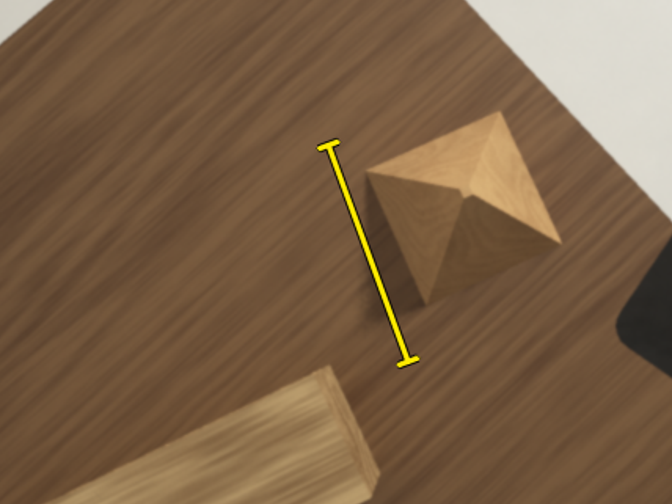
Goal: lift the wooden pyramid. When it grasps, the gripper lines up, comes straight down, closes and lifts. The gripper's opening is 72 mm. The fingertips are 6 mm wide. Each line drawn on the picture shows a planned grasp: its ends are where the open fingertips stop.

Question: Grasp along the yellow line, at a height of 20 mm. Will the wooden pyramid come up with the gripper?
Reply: No.
